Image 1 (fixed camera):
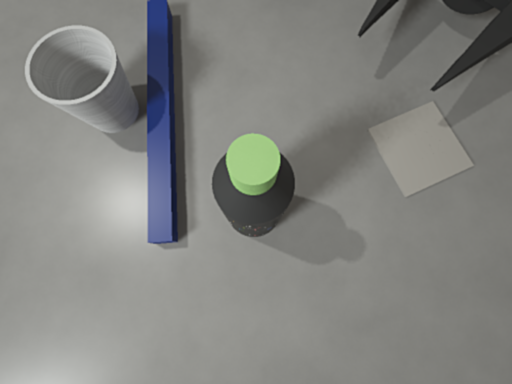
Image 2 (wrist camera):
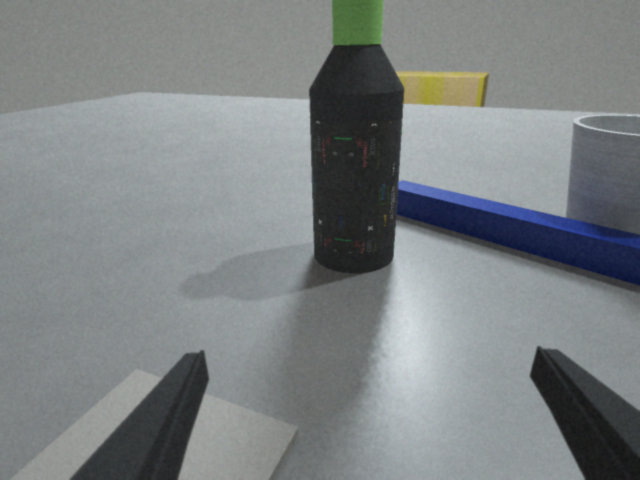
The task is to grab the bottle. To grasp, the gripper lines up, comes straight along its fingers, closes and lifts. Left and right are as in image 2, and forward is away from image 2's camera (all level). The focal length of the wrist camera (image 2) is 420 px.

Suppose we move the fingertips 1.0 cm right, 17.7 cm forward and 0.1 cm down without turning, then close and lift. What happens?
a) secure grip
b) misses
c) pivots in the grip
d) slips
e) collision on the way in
a
